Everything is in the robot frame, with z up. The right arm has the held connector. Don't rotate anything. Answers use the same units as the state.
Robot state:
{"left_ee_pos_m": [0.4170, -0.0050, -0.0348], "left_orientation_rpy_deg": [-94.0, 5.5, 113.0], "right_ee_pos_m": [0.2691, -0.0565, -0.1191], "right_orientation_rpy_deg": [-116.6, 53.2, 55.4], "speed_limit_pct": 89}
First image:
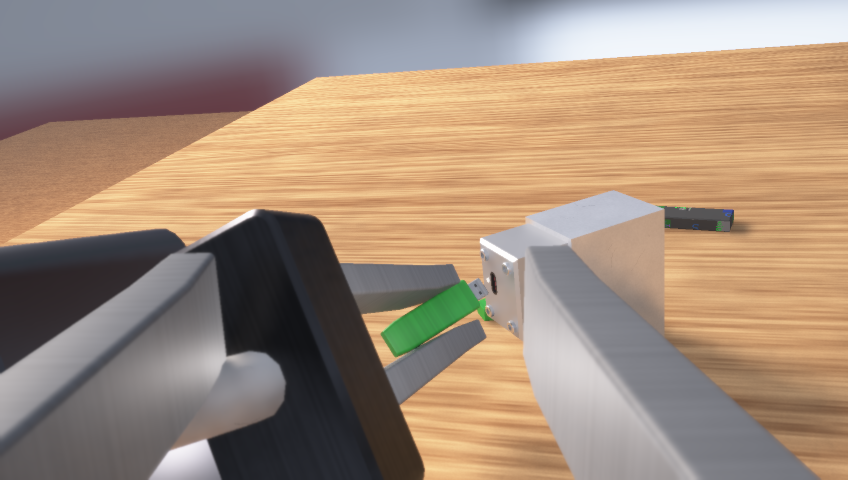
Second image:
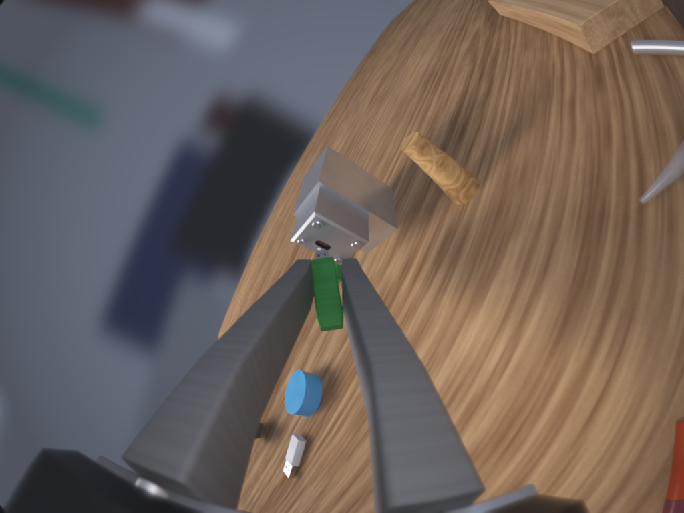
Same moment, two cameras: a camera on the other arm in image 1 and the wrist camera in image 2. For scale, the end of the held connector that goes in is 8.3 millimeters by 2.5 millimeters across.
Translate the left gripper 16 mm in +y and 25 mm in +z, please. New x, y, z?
[0.4170, 0.0110, -0.0098]
